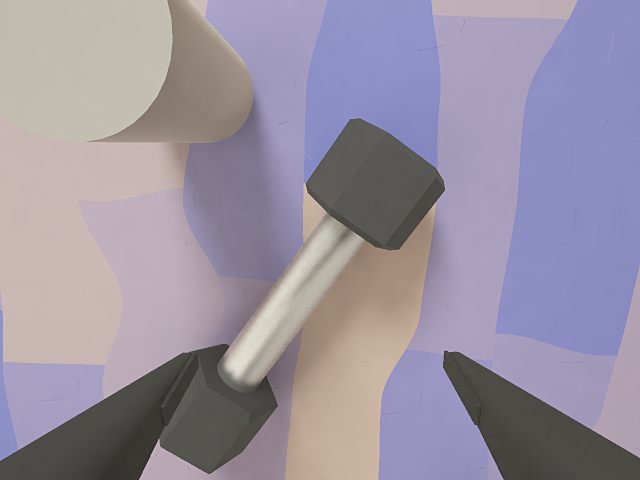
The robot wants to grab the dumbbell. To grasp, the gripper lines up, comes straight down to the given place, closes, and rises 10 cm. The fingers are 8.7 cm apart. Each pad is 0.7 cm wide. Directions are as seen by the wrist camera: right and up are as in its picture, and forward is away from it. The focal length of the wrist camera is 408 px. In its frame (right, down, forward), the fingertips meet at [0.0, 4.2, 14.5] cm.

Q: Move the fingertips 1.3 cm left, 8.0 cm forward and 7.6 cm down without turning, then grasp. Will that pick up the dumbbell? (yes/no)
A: no

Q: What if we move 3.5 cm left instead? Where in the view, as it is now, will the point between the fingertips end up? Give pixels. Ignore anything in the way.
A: [220, 359]

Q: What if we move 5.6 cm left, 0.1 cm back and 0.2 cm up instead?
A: [162, 355]

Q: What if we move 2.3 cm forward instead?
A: [320, 342]

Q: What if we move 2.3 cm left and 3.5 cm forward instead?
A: [268, 335]
